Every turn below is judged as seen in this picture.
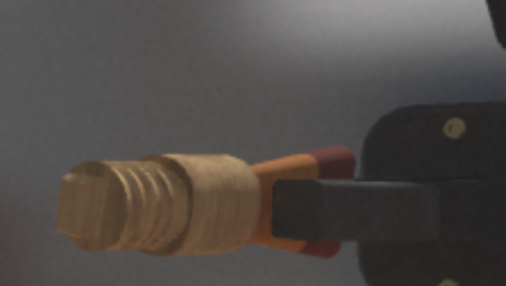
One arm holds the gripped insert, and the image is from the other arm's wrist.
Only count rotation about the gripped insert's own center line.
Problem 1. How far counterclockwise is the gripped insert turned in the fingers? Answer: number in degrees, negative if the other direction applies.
-9
